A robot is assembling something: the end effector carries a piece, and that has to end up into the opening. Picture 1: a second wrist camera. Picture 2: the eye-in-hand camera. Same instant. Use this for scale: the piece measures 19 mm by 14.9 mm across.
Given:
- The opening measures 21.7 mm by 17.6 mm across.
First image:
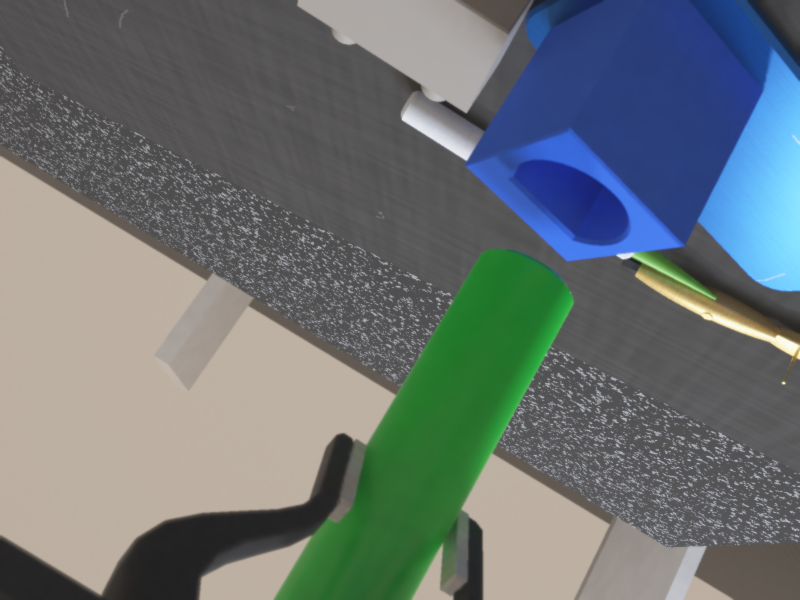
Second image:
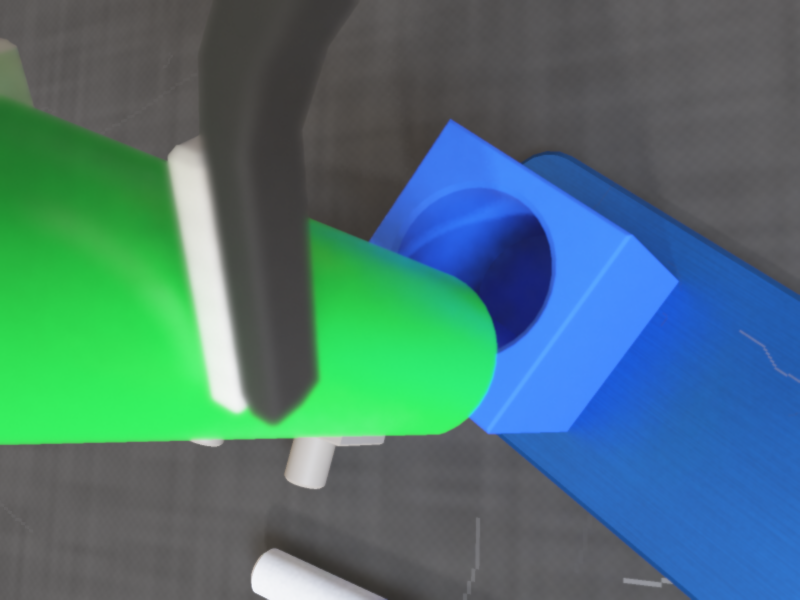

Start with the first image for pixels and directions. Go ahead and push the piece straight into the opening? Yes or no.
No. Shift the piece 11 mm toward the viewer. Then guide it straight in.
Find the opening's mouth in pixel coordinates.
x=567, y=204
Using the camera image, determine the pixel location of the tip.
x=527, y=277
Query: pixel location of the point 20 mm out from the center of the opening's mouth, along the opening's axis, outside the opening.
x=514, y=297
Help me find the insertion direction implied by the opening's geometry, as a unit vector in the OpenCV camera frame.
[0.51, -0.81, 0.30]
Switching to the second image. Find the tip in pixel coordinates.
x=421, y=353
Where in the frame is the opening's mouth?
x=467, y=269
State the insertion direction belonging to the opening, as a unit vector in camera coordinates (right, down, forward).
[0.46, 0.13, 0.88]
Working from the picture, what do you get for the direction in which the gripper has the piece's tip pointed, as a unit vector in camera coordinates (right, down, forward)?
[0.46, 0.13, 0.88]
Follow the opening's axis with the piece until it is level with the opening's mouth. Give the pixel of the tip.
x=457, y=359
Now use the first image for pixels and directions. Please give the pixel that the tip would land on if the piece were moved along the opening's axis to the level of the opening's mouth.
x=553, y=232
